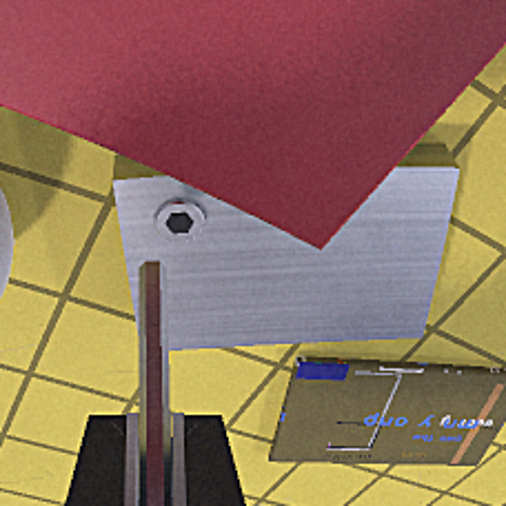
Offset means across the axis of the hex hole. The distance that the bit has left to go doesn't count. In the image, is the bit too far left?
Yes
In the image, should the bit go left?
No
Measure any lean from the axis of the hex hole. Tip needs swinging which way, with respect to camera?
Away from the camera.
